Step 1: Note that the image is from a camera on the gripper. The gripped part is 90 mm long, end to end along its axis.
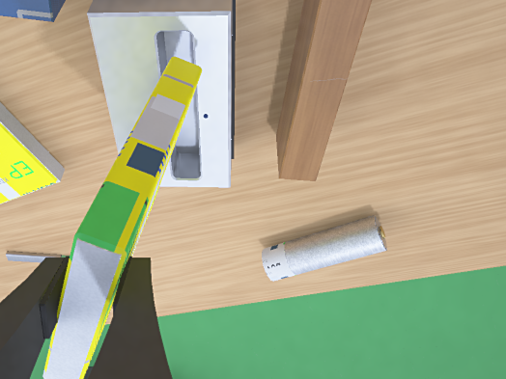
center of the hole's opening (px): [181, 115]
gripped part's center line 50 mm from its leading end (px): [122, 225]
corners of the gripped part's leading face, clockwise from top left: [174, 55], [201, 66], [150, 203], [130, 195]
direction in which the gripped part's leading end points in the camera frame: [0.19, -0.64, 0.74]
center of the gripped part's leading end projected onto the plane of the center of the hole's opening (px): [164, 119]
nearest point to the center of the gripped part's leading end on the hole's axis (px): [178, 135]
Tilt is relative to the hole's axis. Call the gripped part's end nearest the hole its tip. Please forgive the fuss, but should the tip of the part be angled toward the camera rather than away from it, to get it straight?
Yes
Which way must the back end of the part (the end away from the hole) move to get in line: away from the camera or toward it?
Away from the camera
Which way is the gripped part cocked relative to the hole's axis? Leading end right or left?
right
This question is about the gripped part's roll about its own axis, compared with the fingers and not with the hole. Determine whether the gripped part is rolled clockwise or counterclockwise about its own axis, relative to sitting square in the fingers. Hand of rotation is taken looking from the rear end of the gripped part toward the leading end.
clockwise
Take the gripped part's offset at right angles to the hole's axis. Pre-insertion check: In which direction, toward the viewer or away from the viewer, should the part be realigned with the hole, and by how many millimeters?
Toward the viewer, 3 mm
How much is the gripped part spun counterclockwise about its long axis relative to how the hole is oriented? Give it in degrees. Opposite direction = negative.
-20
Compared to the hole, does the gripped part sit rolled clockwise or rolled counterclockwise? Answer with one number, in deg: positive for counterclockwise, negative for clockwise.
-20
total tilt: 10°
